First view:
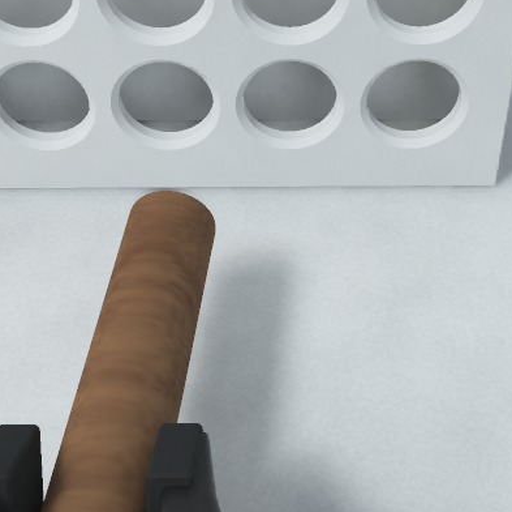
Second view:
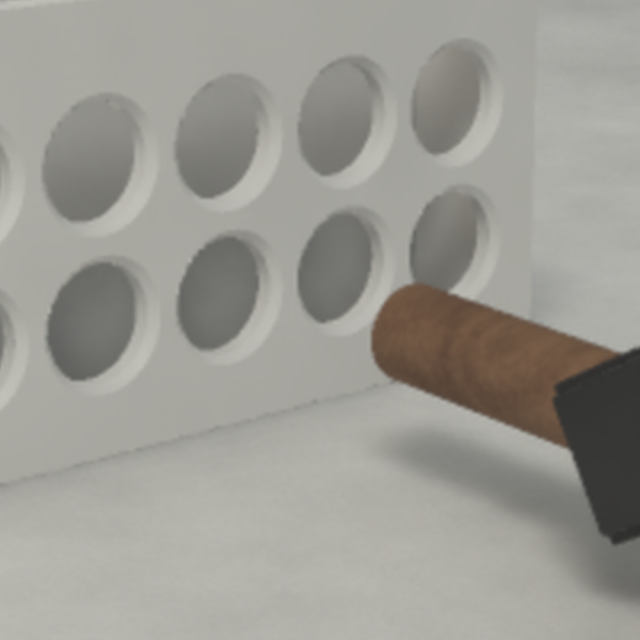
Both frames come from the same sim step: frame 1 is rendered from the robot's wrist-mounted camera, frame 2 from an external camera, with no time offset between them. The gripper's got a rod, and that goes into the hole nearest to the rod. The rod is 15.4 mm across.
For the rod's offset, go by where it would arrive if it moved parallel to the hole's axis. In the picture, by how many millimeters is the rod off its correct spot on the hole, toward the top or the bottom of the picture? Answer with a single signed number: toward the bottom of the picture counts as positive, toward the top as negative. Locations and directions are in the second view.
-3.1 mm
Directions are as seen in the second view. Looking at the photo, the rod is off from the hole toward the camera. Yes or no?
No
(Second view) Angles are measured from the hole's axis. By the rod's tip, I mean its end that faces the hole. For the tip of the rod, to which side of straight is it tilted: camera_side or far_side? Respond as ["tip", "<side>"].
["tip", "far_side"]
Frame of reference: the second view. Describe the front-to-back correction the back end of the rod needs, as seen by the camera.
Leaning away from the camera
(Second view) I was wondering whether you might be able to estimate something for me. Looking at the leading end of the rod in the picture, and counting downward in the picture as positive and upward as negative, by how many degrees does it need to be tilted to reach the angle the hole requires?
+3°
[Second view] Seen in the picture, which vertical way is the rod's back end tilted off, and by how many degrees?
Down, 3°
